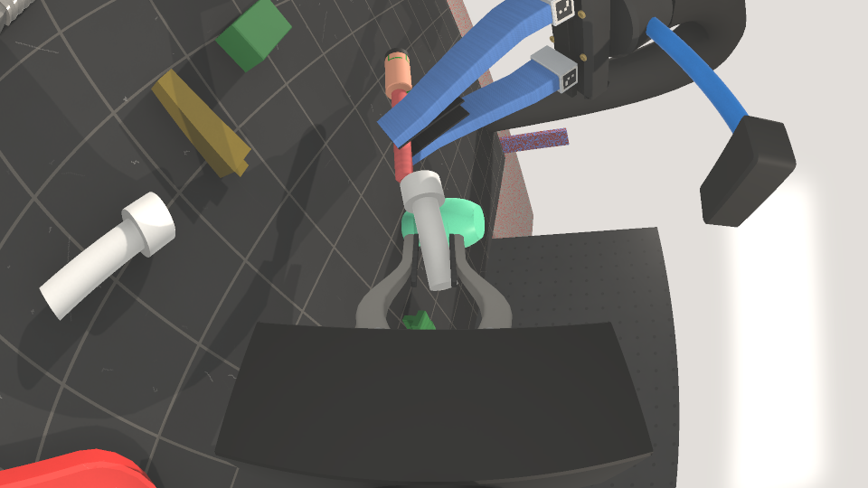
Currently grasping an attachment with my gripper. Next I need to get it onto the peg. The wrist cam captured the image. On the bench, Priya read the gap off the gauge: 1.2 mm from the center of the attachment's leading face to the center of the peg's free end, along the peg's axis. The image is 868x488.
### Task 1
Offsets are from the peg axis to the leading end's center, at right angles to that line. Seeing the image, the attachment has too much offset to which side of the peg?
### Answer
The right

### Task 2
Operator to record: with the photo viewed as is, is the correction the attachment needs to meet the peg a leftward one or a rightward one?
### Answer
Leftward

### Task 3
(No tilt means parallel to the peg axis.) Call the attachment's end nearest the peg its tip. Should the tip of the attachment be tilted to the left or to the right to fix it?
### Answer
The tip should be tilted to the right.

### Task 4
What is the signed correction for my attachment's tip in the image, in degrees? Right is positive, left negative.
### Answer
6.2°

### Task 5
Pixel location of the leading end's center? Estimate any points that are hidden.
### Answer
[419, 181]

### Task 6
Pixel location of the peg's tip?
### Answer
[404, 181]

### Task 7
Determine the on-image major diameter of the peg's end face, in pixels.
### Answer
11

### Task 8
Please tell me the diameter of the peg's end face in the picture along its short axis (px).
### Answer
6

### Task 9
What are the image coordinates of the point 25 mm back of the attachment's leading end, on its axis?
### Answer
[429, 225]

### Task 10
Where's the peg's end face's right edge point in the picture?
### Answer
[410, 180]

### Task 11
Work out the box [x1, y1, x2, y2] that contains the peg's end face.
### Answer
[399, 178, 410, 183]

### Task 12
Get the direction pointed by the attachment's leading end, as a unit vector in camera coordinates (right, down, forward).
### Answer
[-0.21, -0.91, 0.36]

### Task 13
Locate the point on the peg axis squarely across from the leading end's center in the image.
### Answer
[405, 183]

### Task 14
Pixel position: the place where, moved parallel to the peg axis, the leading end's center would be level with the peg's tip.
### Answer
[419, 179]
